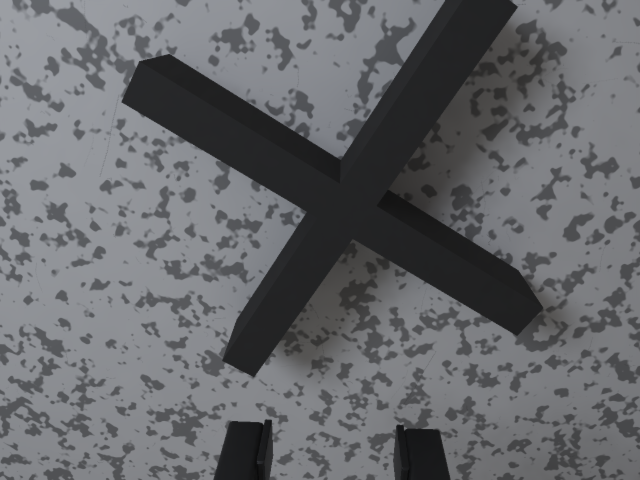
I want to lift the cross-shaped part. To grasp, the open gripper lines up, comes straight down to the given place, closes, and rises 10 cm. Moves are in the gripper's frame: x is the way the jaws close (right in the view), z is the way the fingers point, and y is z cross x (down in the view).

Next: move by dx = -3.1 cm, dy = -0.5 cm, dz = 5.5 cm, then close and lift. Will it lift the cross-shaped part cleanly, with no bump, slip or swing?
Yes.
